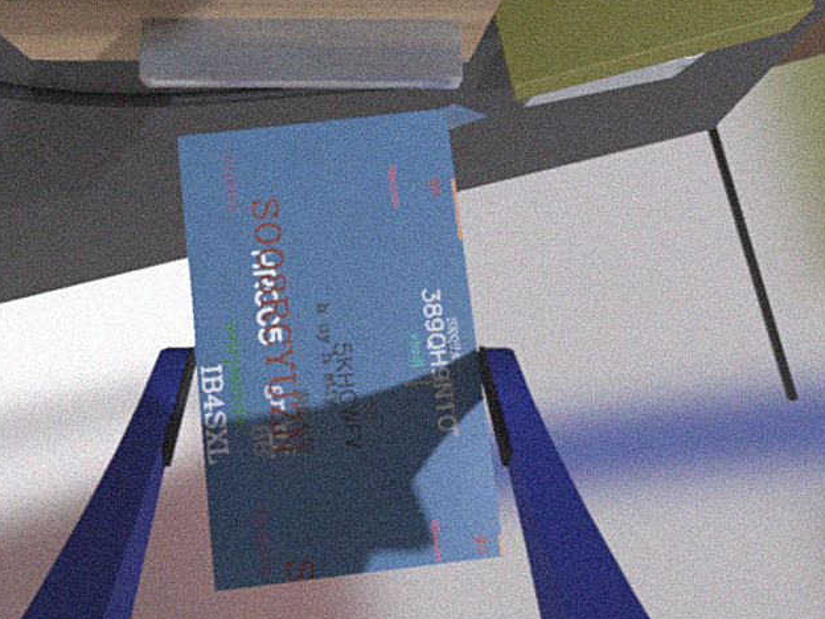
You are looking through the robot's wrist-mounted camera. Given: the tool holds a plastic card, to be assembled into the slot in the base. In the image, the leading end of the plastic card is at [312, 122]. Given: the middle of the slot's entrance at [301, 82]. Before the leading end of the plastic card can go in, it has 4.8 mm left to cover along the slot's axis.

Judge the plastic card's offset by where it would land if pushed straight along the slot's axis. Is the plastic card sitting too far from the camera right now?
Yes

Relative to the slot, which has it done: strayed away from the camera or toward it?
away

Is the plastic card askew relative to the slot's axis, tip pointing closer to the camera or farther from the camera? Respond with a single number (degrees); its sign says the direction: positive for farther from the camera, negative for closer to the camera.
-2

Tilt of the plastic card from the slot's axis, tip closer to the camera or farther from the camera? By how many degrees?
2° closer

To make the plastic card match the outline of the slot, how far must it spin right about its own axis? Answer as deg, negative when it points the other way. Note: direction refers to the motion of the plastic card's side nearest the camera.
0

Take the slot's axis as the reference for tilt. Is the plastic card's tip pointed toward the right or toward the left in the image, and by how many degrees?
Toward the left, 7°
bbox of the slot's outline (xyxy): [153, 79, 449, 84]
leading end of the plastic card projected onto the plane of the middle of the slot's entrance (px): [312, 99]
